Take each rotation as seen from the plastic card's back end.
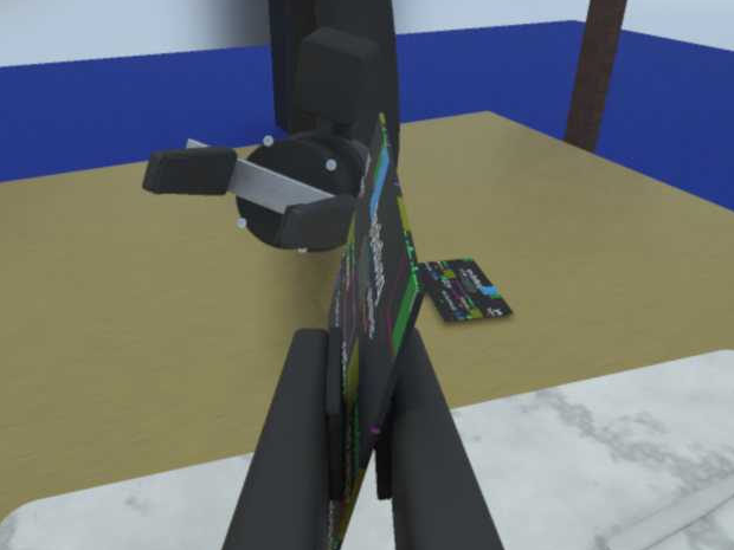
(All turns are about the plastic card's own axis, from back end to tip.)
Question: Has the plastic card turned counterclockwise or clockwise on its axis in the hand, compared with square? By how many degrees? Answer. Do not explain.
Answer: clockwise, 14.7°
